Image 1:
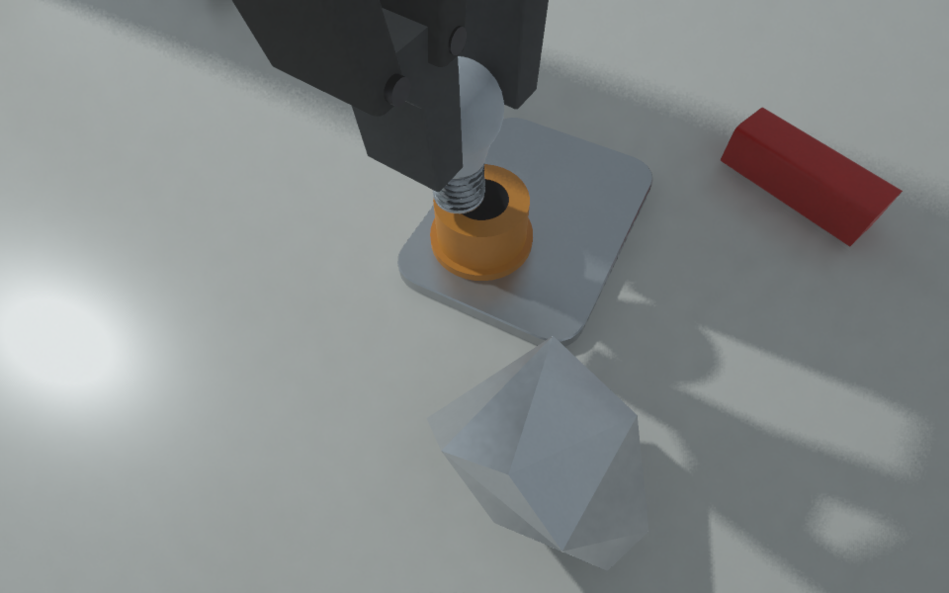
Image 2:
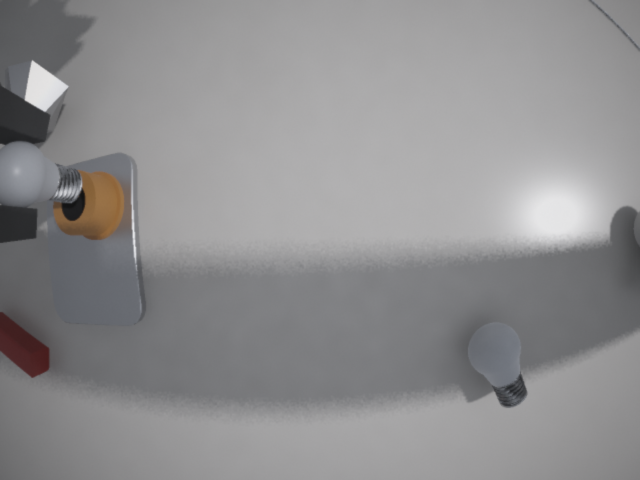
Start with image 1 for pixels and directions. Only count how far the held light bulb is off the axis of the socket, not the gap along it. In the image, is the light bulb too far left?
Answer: Yes
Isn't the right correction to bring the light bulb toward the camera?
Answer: No
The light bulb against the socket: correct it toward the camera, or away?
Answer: away
